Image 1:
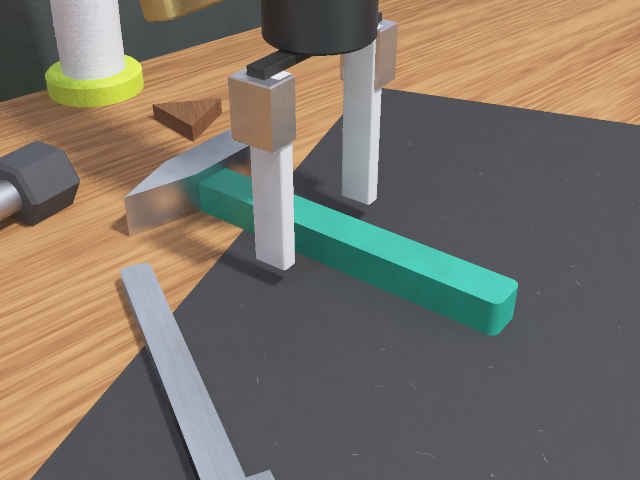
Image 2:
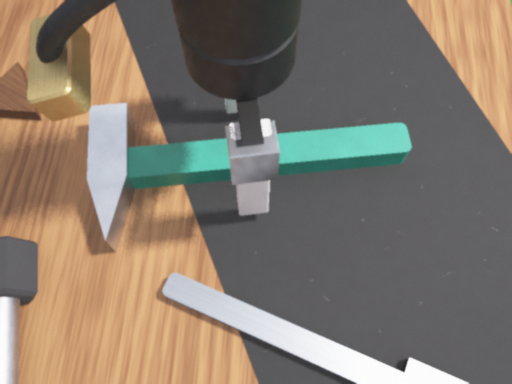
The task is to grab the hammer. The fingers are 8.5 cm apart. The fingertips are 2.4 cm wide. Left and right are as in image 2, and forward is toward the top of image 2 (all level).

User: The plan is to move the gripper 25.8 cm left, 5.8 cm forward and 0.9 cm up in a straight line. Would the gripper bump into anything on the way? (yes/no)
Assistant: yes
